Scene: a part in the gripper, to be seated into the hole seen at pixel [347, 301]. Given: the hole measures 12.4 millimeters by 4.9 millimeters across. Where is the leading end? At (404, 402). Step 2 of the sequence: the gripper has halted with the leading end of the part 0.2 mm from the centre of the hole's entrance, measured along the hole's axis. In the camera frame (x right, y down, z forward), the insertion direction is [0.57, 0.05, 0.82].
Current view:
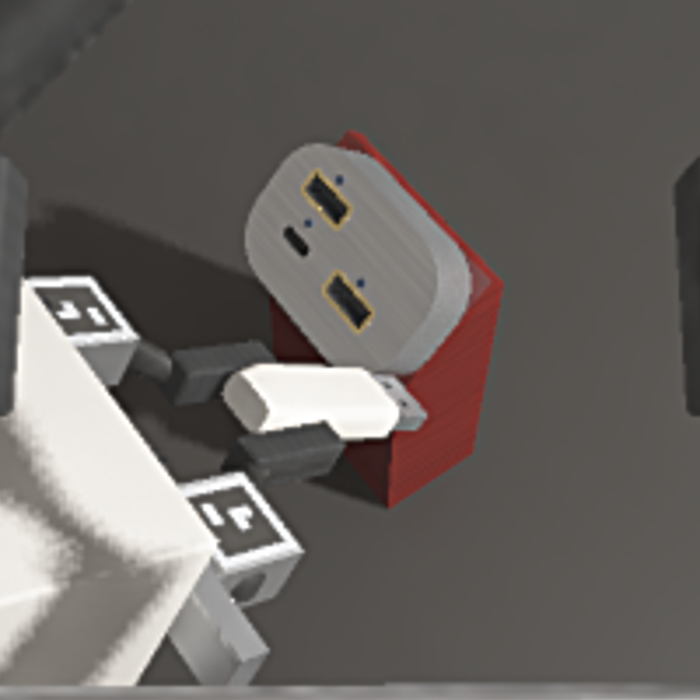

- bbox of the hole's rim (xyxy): [324, 273, 371, 329]
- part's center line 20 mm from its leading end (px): (346, 402)
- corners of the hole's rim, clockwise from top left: (337, 273), (371, 312), (358, 329), (324, 290)
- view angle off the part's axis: 33 deg
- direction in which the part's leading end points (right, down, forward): [0.57, 0.07, 0.82]
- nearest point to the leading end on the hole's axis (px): (347, 301)
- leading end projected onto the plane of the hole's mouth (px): (405, 402)
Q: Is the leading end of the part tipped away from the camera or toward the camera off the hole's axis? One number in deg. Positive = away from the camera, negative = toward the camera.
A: 0
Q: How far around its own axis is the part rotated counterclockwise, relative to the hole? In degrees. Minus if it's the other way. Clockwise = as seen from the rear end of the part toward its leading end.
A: +2
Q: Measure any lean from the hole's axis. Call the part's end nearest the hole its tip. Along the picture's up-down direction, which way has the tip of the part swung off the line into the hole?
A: Downward
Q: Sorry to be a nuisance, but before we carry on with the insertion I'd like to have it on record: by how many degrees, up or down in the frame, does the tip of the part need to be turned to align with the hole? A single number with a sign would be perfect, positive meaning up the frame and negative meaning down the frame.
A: +2°
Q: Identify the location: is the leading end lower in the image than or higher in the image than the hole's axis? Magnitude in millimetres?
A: lower, 20.9 mm
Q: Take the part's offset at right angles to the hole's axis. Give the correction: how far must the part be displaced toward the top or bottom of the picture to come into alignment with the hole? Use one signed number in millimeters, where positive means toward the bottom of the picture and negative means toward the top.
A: -20.9 mm
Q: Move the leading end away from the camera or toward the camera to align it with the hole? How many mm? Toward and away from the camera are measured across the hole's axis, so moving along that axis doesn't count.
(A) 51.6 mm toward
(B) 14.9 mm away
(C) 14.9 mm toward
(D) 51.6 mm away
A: B
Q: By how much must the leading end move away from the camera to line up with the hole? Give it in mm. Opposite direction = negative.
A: +14.9
